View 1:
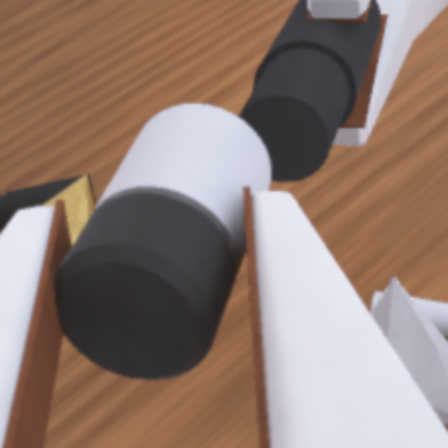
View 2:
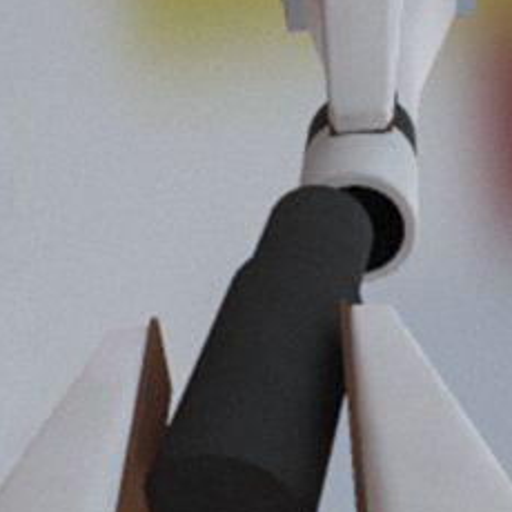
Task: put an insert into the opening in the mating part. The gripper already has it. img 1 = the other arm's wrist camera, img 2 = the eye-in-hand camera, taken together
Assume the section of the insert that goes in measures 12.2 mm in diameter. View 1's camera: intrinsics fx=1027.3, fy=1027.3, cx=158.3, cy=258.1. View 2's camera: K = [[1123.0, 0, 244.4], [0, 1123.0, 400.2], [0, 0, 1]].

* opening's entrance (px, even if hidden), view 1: [202, 165]
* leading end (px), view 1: [281, 139]
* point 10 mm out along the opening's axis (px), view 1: [221, 124]
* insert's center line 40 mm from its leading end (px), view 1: [328, 39]
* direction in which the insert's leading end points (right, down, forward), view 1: [-0.28, 0.48, -0.83]
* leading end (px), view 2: [320, 231]
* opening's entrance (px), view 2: [354, 231]
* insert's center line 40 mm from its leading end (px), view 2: [249, 445]
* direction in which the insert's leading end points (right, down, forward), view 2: [0.21, -0.59, 0.78]
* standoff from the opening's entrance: 0.0126 m
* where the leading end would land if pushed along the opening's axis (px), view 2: [325, 183]
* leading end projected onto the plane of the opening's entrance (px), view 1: [261, 192]
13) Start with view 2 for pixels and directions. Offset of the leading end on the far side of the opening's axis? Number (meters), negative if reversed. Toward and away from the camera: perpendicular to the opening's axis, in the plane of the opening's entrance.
-0.0062
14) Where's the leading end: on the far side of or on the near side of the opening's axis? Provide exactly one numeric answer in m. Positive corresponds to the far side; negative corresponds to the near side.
-0.0062
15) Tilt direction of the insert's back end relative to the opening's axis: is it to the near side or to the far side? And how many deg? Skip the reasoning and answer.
far side, 1°
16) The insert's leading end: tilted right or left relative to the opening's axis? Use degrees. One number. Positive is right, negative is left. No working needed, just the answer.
+6
